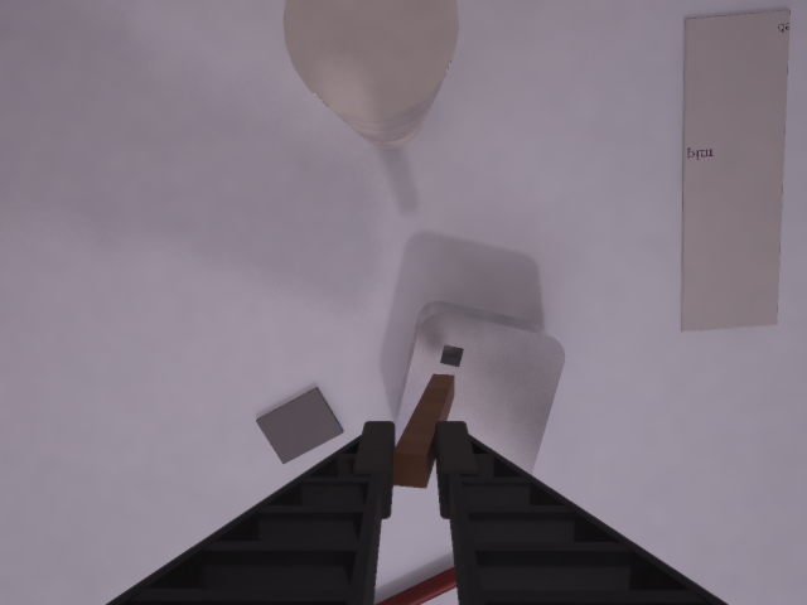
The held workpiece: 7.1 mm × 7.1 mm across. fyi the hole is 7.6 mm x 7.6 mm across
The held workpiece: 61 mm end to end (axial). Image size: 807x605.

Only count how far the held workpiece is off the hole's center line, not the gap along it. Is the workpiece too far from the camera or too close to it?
Too far from the camera, by 1.0 mm.

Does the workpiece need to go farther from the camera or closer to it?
Closer to the camera, by 1.0 mm.

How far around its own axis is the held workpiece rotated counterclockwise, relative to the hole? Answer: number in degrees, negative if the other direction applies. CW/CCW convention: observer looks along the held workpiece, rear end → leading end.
13.3

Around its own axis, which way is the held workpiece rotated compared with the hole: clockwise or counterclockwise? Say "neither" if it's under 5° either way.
counterclockwise

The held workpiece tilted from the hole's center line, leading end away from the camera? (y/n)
yes

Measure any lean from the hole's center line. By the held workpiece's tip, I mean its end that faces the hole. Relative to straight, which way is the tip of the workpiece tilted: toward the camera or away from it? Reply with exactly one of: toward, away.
away

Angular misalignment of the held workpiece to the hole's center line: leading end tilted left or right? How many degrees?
9.6° right

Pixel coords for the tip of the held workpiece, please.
(443, 384)

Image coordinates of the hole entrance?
(451, 355)

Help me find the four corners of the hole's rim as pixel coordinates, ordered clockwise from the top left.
(444, 344), (463, 348), (459, 367), (440, 363)

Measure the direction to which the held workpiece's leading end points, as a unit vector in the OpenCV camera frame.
[0.19, -0.12, 0.97]

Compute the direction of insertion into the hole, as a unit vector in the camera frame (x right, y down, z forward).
[0.01, -0.16, 0.99]

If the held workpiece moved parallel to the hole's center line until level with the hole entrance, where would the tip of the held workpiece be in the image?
(439, 361)
